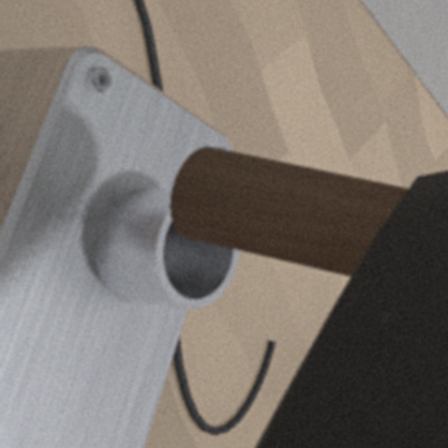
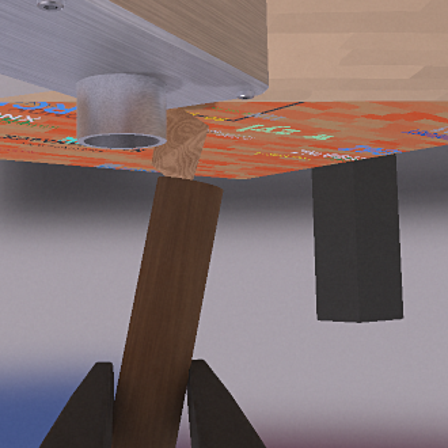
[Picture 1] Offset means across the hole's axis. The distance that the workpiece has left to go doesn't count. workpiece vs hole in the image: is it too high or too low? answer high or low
high
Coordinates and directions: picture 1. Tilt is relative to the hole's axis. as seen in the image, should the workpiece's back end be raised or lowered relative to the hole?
it should be raised.
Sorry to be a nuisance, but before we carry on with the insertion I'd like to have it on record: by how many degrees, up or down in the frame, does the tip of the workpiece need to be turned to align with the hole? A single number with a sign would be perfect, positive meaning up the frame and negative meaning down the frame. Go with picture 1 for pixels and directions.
-9°
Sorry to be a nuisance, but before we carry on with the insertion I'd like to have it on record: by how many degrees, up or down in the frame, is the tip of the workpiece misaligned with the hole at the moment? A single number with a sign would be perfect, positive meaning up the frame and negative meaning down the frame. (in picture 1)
+9°
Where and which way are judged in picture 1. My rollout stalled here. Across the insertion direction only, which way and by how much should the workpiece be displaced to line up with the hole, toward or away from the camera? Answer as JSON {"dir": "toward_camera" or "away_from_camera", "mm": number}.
{"dir": "away_from_camera", "mm": 12.6}
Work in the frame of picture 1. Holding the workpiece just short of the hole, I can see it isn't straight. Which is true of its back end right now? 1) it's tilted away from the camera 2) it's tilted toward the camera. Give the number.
1
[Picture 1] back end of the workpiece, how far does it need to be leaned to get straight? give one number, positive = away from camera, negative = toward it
-8°
